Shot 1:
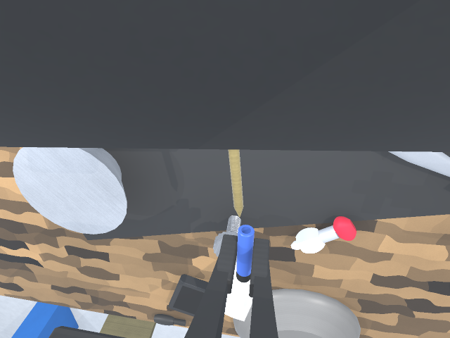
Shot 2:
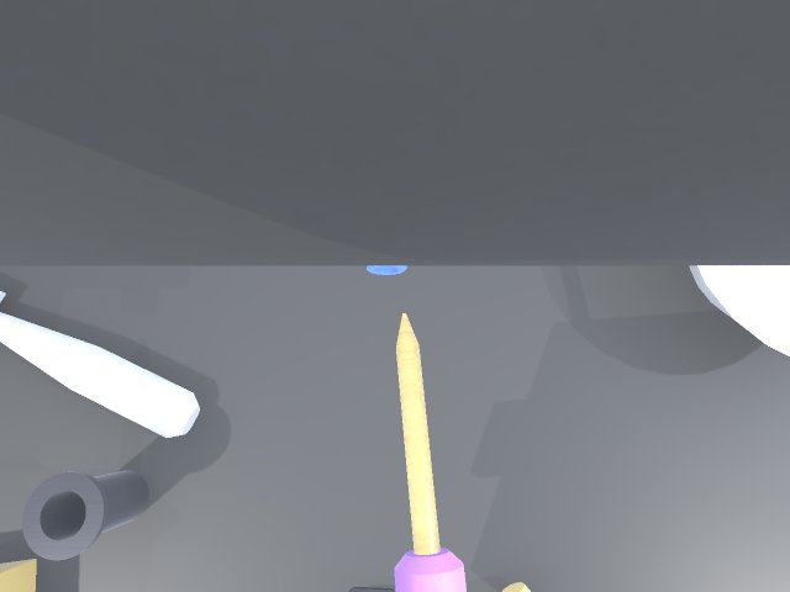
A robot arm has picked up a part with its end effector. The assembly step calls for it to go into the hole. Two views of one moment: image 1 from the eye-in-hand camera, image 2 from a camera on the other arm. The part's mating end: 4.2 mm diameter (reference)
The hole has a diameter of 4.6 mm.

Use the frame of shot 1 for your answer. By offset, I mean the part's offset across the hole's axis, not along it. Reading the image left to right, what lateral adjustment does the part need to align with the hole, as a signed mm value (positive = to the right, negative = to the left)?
+3.3 mm
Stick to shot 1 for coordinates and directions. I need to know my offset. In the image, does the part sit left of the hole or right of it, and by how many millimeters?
Left of it, 3.3 mm
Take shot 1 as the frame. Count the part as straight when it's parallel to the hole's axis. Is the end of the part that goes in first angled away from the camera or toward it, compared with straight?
away
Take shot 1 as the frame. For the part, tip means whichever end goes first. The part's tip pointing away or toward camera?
away
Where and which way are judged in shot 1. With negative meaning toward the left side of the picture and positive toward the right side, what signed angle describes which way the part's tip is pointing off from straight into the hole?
+5°
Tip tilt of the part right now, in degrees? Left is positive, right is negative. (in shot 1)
-5°
